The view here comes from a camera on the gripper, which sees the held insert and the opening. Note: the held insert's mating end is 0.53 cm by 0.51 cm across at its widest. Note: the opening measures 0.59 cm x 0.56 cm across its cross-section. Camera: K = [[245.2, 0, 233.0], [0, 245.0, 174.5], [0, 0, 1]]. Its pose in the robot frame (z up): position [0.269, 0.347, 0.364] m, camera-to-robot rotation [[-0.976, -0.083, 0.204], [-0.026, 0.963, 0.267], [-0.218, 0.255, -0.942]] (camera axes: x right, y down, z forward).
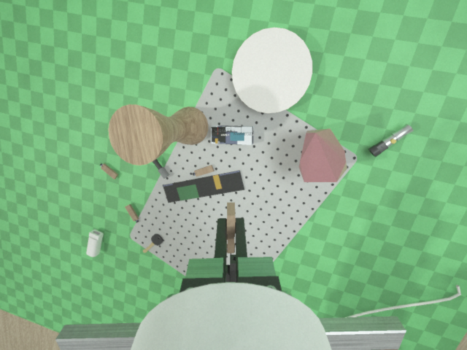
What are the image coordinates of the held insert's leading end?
(230, 251)
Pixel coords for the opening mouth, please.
(236, 258)
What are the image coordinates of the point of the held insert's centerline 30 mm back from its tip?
(231, 216)
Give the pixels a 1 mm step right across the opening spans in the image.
1.5
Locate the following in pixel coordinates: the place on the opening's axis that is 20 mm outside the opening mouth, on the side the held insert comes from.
(235, 234)
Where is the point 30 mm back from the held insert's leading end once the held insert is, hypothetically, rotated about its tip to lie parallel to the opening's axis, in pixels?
(229, 212)
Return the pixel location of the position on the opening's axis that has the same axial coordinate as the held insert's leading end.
(235, 249)
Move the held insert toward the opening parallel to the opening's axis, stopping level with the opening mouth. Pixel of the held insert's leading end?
(231, 261)
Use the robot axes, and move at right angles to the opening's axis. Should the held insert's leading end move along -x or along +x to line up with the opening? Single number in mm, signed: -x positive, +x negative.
2.7
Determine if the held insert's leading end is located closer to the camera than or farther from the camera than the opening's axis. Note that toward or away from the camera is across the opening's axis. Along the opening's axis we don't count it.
closer
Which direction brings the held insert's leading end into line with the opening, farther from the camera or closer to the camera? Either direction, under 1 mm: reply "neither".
farther
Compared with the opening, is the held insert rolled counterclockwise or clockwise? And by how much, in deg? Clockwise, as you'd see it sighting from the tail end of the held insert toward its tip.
Can't tell exactly from this view: somewhere between 15° clockwise and 24° counterclockwise. I'd look again from closer, or from another side.
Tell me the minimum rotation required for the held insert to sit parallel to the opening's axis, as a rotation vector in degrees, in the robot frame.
[7, 1, 3]
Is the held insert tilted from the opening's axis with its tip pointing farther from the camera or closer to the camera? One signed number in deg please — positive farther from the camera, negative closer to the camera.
7
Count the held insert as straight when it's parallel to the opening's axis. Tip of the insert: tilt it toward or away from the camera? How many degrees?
Toward, 7°
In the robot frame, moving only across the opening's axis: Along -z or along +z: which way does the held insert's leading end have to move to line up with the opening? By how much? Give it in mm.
-z, 2.7 mm
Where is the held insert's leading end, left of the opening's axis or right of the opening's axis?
left
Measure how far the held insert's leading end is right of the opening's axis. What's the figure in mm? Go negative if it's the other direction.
-3.3
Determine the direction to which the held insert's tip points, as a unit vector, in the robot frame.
[0.05, 0.95, -0.30]
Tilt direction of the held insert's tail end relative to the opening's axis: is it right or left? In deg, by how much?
right, 1°
